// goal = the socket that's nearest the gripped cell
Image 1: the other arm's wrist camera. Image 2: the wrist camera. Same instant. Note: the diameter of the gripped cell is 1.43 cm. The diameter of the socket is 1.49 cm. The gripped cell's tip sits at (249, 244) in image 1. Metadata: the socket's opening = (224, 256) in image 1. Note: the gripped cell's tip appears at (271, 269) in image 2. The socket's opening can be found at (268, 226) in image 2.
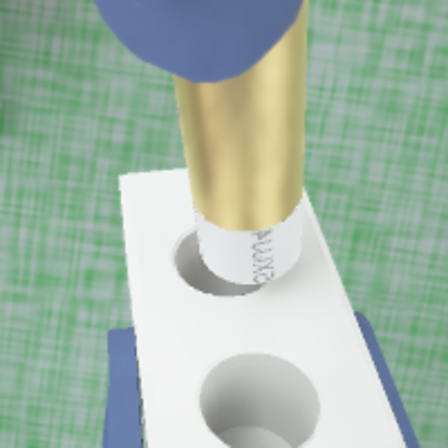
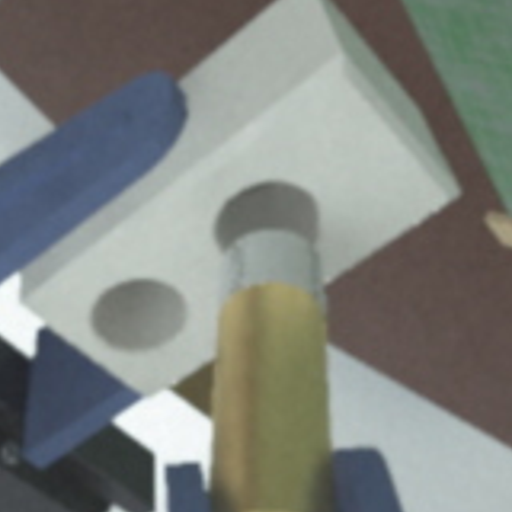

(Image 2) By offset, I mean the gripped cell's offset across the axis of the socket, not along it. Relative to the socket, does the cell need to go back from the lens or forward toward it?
Forward toward the lens, 3.8 mm.
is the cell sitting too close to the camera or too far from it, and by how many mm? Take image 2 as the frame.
too far from the camera, 3.8 mm
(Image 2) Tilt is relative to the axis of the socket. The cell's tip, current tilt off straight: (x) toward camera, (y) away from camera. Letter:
y
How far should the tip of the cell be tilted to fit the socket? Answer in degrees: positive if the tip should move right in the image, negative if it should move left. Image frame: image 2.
-9°
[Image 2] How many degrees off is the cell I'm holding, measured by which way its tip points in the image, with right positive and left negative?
9°
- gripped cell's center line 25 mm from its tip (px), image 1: (241, 112)
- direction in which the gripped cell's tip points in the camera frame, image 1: [0.17, 0.62, 0.77]
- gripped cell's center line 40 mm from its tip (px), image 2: (270, 484)
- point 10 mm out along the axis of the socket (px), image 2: (279, 270)
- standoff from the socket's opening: 4.8 mm
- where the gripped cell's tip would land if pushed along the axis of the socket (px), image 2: (266, 248)
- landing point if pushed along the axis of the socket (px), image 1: (248, 267)
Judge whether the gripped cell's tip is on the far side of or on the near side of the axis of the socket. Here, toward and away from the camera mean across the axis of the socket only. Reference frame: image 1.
near side
